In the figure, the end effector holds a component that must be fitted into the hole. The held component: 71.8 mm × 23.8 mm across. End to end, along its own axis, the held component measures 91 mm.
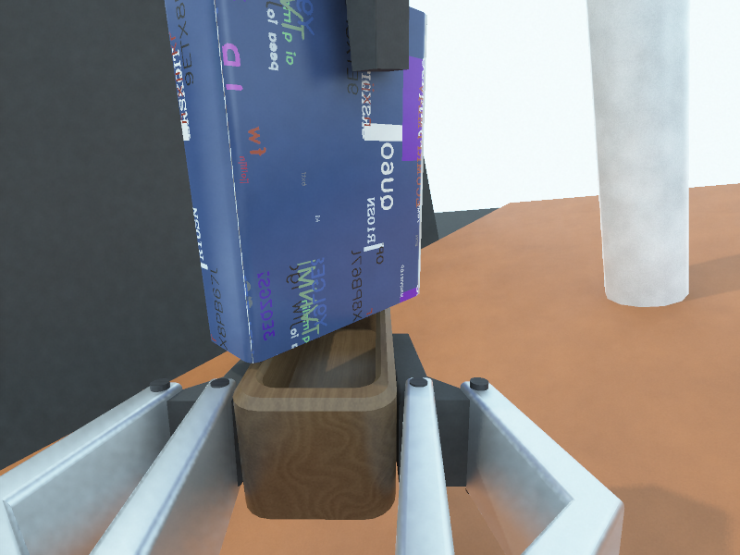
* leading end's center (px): (327, 313)
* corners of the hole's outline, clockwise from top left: (308, 285), (376, 285), (375, 384), (255, 384)
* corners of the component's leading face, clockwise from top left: (206, 338), (374, 281), (421, 293), (251, 366)
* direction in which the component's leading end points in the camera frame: [0.01, 0.95, 0.30]
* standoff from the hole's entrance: 2 mm
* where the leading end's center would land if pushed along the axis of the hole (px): (328, 318)
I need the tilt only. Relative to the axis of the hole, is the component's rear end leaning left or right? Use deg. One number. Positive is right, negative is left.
0
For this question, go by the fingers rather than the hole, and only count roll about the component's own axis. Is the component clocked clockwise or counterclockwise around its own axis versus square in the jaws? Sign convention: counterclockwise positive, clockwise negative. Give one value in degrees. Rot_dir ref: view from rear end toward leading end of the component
-19
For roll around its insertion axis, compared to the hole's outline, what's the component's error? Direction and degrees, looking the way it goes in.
Clockwise 42°
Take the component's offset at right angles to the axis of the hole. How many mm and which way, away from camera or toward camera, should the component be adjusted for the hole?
3 mm toward the camera.
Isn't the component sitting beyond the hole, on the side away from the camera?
Yes
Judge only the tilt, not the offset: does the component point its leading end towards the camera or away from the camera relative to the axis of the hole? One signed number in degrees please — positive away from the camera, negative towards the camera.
0
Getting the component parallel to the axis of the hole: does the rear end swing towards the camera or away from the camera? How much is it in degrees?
0°
